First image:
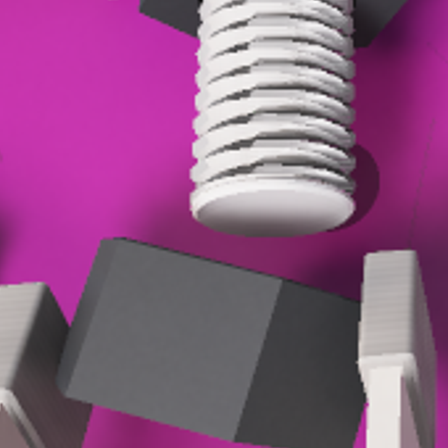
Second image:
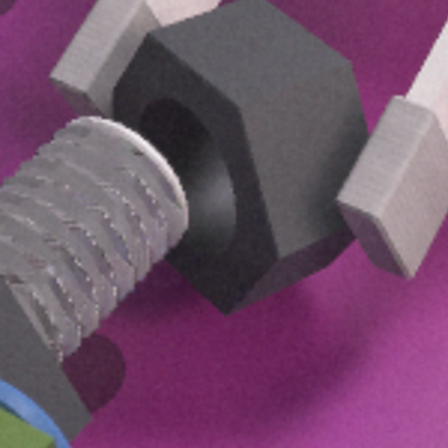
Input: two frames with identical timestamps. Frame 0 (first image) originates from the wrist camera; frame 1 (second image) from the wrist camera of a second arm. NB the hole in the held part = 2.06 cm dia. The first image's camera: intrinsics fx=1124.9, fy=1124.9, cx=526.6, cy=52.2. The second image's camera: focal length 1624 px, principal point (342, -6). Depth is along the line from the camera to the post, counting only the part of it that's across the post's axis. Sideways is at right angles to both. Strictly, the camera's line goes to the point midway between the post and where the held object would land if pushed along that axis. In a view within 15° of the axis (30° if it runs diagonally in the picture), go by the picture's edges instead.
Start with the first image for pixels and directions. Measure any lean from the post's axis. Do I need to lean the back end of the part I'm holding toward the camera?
Yes.

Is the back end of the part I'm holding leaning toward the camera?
No.

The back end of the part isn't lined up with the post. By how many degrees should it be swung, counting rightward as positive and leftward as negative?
+16.0°

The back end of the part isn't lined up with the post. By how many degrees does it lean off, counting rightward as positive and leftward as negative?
-16.0°

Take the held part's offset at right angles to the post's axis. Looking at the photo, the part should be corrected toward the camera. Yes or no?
Yes

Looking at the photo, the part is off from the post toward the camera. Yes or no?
No
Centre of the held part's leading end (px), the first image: (244, 273)
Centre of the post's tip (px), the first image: (274, 215)
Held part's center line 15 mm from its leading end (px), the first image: (204, 400)
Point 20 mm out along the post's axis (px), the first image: (270, 384)
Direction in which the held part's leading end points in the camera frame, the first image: [0.24, -0.93, 0.28]
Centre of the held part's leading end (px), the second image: (185, 176)
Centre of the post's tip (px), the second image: (125, 180)
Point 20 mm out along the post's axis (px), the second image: (221, 86)
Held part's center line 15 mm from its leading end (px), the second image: (281, 136)
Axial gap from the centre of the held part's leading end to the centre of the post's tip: 6.2 mm
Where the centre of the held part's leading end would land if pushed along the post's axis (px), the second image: (155, 207)
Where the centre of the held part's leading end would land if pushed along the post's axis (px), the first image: (245, 224)
